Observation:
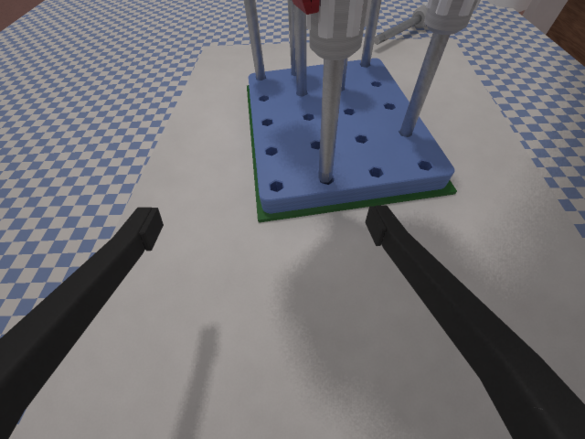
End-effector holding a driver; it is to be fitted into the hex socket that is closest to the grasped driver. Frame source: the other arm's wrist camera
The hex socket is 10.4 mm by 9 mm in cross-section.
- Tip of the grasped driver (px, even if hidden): (325, 178)
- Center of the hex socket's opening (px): (326, 178)
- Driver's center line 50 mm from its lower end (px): (329, 116)
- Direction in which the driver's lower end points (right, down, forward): [0.05, 0.56, 0.82]
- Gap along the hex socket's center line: 0.2 mm
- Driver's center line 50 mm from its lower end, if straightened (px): (329, 116)
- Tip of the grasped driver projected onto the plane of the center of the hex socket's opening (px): (325, 178)
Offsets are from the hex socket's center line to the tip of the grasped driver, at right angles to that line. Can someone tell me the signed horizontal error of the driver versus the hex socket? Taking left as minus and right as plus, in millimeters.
-1.1 mm
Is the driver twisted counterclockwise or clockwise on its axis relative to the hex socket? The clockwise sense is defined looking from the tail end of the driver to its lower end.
Counterclockwise
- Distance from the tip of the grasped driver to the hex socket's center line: 1.1 mm
